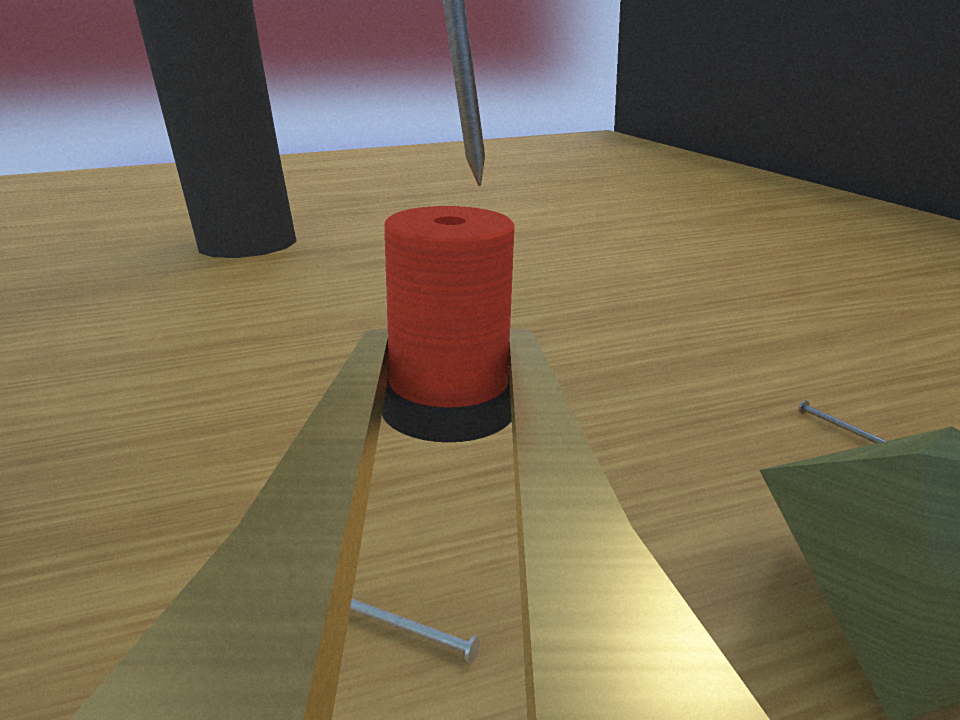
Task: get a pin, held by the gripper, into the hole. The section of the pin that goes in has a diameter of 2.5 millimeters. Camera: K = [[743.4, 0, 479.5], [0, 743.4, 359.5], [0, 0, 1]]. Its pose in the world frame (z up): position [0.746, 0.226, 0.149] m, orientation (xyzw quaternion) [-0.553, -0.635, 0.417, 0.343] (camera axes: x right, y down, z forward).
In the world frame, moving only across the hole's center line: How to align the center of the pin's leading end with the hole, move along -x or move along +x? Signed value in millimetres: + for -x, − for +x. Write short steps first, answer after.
Move right ≈ -4.0 mm, along [-0.17, 0.98, -0.05]
Move farther from the camera ≈ 5.0 mm, along [-0.99, -0.17, 0.01]
x: -4.0 × -0.17 + 5.0 × -0.99 = -4.3 mm
So: 4.3
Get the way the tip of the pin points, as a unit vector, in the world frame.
[-0.10, 0.10, -0.99]
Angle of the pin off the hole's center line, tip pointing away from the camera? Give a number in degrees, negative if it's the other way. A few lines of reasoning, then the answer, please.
If it were straight, the pin would be seen about 78° from end-on
It's seen about 74° from end-on
Its back end leans 78 - 74 = 4° closer to the camera, so its tip points farther from the camera
So: 4
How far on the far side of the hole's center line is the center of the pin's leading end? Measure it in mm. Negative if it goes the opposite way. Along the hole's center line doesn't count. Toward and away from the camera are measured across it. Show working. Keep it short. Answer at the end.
Tip at (479, 185), hole at (449, 220)
Gap along the axis ≈ 6.1 mm
Pushed straight in, it lands at (478, 230)
Its miss has a component of 9.5 px closer to the camera
Scale that way ≈ 1.88 px/mm
Offset = 9.5 / 1.88 = 5.1 mm
So: -5.1
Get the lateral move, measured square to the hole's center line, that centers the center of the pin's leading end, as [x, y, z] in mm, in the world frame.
[-4.3, -4.8, 0.2]
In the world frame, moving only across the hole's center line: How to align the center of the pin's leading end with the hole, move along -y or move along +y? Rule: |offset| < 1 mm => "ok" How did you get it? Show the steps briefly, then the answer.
Move right ≈ -4.0 mm, along [-0.17, 0.98, -0.05]
Move farther from the camera ≈ 5.0 mm, along [-0.99, -0.17, 0.01]
y: -4.0 × 0.98 + 5.0 × -0.17 = -4.8 mm
So: -y
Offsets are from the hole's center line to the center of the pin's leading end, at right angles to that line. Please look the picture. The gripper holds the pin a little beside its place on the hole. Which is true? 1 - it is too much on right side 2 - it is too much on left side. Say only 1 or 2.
1
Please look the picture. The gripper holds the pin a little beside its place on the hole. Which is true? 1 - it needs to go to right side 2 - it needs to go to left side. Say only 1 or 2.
2
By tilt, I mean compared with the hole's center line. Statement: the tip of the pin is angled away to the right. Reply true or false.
true
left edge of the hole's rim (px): (433, 220)
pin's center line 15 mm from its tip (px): (462, 65)
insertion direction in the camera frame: [-0.02, 0.91, 0.42]
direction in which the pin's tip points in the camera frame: [0.14, 0.86, 0.49]
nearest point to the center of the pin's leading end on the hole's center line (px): (449, 177)
